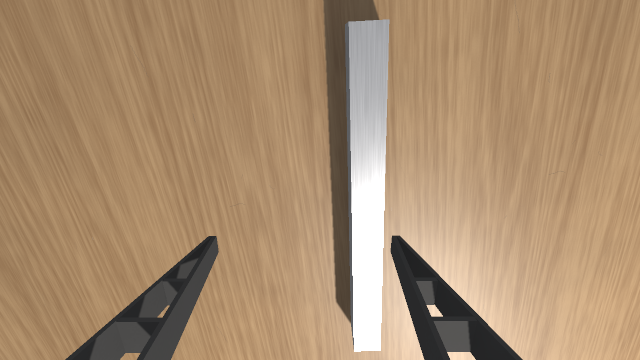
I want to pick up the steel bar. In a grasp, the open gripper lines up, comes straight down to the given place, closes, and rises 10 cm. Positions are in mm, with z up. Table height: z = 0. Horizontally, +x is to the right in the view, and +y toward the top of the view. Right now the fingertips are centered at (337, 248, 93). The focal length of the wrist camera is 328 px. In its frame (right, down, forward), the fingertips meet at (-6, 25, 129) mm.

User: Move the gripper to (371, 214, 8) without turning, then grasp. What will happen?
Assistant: It's held firmly, and lifts cleanly.

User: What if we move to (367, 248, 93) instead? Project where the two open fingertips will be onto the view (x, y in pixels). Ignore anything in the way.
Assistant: (294, 243) and (468, 243)

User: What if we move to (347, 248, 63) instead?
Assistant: (257, 209) and (400, 208)
